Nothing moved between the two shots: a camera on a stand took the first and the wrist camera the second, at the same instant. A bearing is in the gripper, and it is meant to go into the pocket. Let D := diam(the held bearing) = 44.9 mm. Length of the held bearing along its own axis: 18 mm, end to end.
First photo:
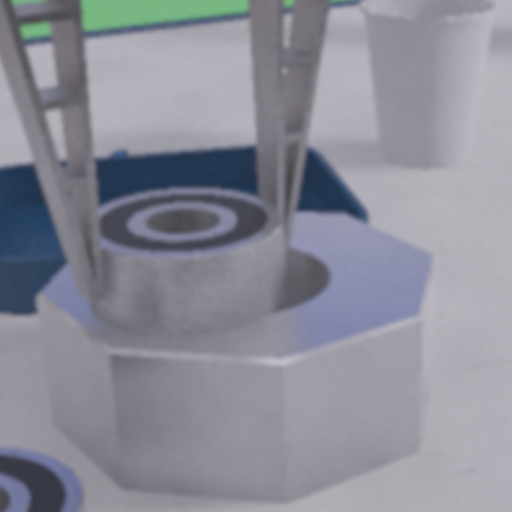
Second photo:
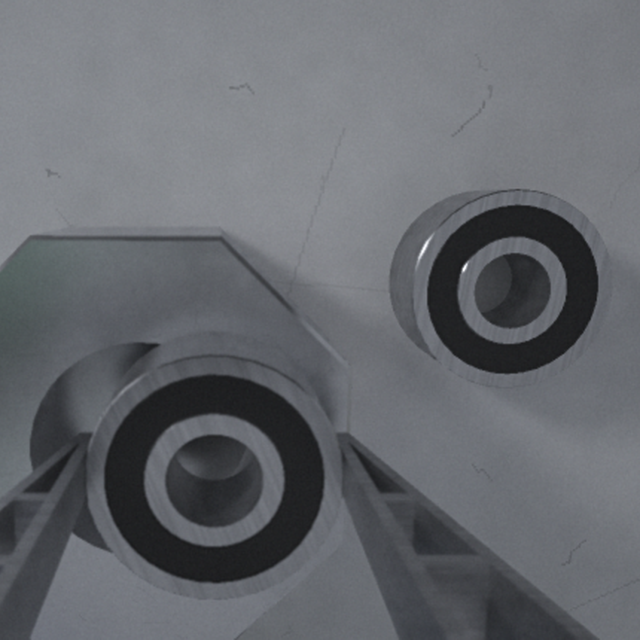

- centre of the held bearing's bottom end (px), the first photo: (187, 295)
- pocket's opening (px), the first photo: (234, 277)
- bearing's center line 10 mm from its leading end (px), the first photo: (185, 254)
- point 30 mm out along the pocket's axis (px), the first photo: (229, 154)
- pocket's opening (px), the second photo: (142, 452)
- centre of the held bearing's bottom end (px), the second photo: (214, 440)
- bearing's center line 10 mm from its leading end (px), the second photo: (214, 461)
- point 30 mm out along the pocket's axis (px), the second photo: (120, 533)
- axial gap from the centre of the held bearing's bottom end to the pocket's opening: 0.1 mm
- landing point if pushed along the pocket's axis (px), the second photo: (214, 439)
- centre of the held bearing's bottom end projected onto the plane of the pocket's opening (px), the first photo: (187, 295)
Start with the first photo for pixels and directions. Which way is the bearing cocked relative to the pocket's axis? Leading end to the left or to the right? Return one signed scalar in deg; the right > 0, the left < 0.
0
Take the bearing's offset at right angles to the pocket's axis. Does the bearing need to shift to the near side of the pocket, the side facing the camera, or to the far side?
far
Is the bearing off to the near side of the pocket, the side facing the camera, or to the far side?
near
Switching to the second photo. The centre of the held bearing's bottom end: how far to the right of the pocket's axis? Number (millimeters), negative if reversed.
13.9
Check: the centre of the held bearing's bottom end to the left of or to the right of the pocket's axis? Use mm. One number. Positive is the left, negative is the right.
-13.9
